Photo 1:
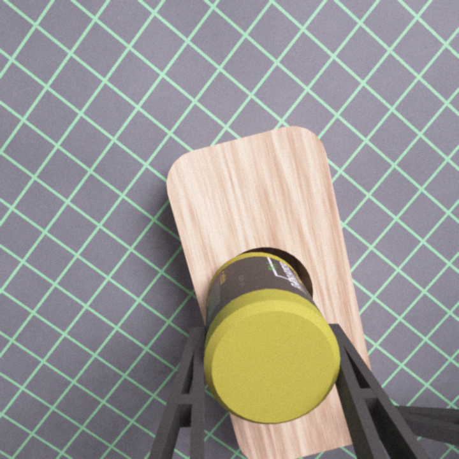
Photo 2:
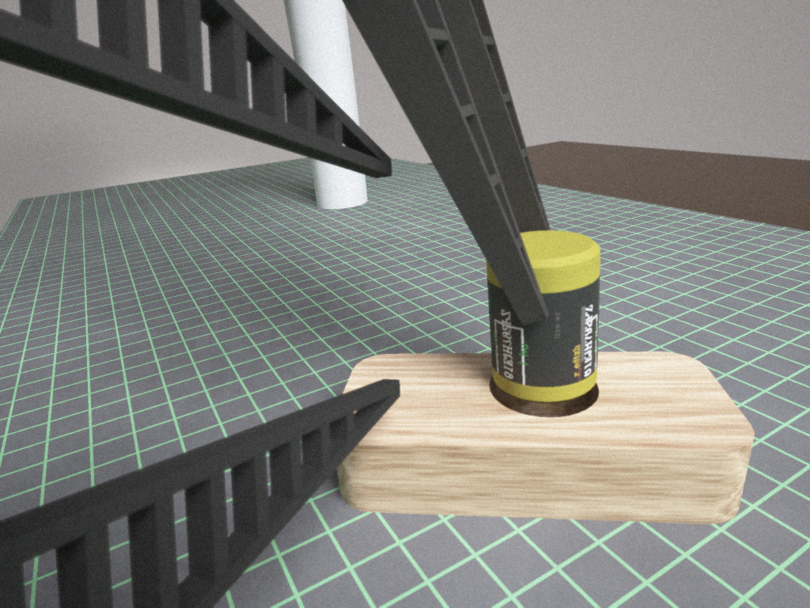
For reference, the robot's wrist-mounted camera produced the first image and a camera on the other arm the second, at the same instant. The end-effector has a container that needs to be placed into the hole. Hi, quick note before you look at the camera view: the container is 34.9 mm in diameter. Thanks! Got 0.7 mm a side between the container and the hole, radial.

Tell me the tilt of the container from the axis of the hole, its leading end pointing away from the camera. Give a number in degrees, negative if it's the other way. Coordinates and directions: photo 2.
0

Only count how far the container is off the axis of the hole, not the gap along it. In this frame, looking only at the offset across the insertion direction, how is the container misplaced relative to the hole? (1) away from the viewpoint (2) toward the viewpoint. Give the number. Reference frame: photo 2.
1

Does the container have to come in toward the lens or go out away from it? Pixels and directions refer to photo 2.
in

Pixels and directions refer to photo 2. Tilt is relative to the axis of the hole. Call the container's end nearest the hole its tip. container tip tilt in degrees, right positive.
2

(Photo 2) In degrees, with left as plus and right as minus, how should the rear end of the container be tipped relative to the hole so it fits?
-2°
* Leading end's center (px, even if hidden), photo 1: (254, 296)
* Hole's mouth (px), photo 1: (264, 295)
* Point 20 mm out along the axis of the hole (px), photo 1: (272, 315)
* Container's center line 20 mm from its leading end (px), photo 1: (260, 319)
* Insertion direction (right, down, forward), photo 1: [-0.04, -0.17, 0.98]
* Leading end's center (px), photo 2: (543, 378)
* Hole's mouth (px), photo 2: (542, 386)
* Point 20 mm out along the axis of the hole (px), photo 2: (544, 333)
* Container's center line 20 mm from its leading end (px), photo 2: (542, 326)
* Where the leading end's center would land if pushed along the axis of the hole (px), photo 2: (543, 380)
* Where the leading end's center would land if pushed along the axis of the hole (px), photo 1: (254, 296)

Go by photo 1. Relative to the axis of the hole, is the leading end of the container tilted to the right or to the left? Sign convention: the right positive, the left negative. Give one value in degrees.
+1

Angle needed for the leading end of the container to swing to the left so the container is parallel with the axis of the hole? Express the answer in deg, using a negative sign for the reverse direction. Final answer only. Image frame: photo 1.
+1

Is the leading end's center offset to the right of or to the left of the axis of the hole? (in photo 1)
Left
